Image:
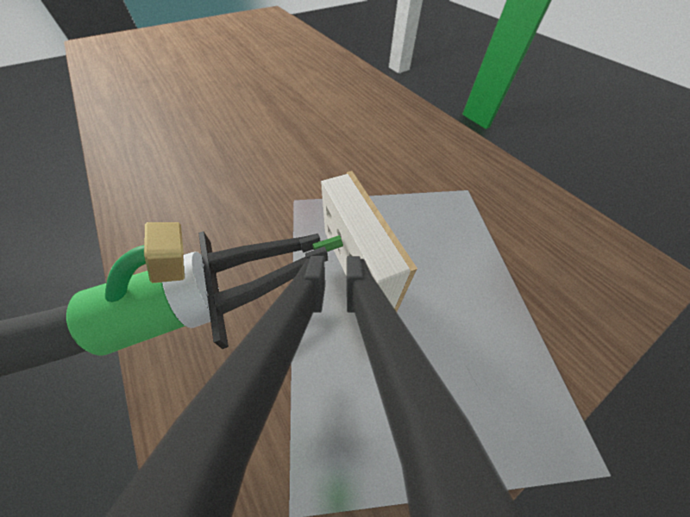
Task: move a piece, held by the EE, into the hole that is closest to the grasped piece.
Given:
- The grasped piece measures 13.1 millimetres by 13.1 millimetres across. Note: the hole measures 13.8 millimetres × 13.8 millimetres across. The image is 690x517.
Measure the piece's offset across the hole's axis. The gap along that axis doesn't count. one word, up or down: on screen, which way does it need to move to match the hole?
up
